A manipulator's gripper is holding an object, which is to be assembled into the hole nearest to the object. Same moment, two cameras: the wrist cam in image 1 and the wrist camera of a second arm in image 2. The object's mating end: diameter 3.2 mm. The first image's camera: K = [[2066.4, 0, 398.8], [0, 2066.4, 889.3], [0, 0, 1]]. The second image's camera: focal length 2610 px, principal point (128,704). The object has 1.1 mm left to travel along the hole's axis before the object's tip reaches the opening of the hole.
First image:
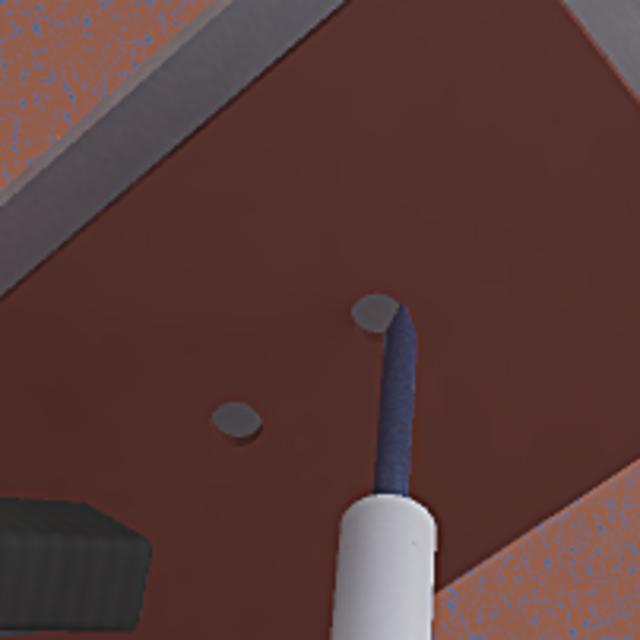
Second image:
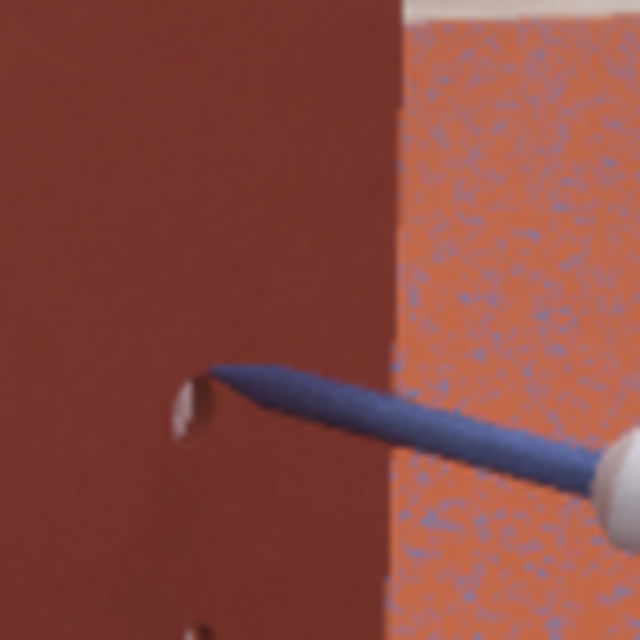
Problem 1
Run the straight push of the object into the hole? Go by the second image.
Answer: No. Tilt the object's tail end 4° up in the image and 7° towards the camera, pivoting on its tip. Move the object 3.0 mm down in the image and 1.1 mm away from the camera. Then guide it straight in.
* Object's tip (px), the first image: (402,305)
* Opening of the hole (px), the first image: (377,318)
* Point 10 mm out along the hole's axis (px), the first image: (374,373)
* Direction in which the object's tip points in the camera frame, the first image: [0.04, -0.80, 0.59]
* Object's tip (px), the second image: (207,369)
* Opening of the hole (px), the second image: (194,411)
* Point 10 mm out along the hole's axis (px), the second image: (319,436)
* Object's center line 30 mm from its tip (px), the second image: (621,483)
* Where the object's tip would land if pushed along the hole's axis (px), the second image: (194,367)
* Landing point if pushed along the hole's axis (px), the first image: (402,299)
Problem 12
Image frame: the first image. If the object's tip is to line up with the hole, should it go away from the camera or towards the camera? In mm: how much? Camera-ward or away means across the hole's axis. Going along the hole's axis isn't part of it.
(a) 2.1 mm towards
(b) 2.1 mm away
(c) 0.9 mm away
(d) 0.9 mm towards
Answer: b
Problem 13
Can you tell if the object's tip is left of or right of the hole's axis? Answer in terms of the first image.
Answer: Right
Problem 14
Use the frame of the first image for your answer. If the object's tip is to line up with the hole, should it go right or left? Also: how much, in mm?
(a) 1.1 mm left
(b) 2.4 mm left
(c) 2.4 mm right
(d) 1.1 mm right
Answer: b
